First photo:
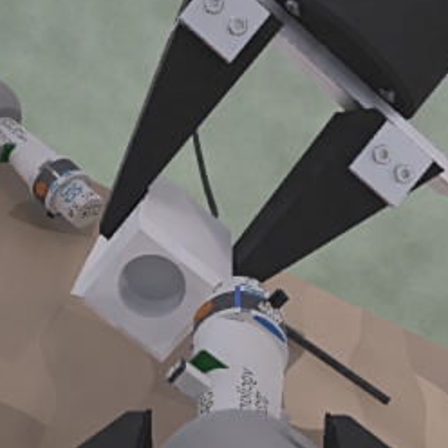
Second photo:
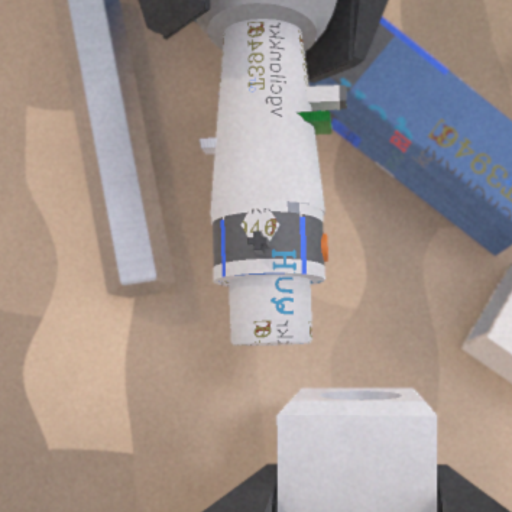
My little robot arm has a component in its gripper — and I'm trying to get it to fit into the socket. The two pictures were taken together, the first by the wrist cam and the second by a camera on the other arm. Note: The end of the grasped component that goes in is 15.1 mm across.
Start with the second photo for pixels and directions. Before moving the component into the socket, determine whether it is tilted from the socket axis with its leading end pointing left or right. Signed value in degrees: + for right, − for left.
2
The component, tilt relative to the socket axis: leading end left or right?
right
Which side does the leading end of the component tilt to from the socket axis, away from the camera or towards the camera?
towards
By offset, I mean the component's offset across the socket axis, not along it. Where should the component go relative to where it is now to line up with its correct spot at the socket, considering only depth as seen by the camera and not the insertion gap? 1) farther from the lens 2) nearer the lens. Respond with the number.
1
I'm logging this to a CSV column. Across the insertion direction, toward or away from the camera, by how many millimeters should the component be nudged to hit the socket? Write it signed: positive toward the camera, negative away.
-13.5
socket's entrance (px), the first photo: [151, 286]
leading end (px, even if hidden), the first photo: [240, 303]
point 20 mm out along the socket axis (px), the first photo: [143, 318]
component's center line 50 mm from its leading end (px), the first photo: [237, 428]
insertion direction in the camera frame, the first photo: [0.00, -0.32, 0.95]
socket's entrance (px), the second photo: [360, 395]
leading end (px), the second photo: [271, 344]
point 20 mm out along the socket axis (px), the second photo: [361, 299]
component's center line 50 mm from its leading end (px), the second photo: [264, 80]
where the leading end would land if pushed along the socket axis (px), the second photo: [272, 403]
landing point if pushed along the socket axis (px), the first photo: [239, 286]
